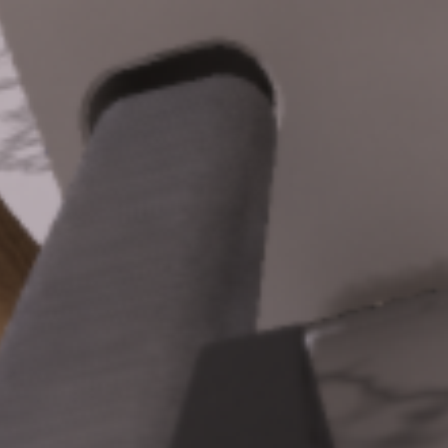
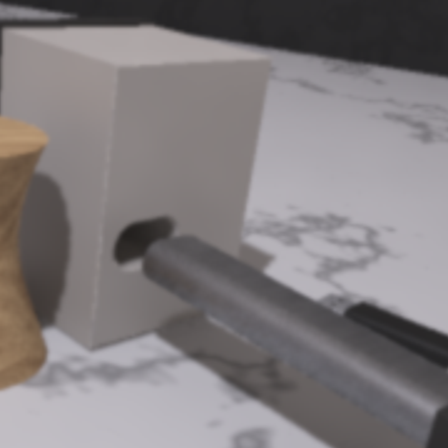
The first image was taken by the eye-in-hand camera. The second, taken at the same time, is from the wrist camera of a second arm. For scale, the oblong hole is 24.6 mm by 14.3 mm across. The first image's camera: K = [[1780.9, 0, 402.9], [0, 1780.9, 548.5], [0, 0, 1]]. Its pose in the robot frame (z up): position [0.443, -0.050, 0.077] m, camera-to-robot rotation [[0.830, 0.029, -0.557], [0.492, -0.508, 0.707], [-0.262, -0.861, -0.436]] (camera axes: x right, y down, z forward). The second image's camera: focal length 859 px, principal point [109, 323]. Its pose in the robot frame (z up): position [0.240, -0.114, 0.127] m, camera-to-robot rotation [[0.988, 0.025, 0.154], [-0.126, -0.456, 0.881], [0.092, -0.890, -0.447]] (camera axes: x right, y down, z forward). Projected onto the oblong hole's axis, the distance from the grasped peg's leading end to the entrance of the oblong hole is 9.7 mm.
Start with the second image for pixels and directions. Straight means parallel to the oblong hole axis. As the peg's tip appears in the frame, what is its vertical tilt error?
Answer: Tip tilted up

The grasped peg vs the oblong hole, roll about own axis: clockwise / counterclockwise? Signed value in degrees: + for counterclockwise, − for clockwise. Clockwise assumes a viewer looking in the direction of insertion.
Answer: -2

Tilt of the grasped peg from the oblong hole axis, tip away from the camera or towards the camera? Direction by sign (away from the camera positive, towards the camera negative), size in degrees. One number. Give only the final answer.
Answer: -1
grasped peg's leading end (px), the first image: [185, 137]
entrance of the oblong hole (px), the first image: [181, 114]
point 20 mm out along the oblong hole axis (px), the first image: [165, 153]
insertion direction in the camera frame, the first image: [-0.02, -0.45, 0.89]
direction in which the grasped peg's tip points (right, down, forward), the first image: [-0.03, -0.48, 0.88]
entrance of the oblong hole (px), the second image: [146, 243]
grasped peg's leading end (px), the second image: [170, 256]
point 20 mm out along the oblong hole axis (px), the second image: [192, 267]
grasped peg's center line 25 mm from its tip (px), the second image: [231, 291]
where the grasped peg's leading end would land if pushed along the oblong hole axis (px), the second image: [149, 245]
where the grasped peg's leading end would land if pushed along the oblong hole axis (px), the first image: [192, 118]
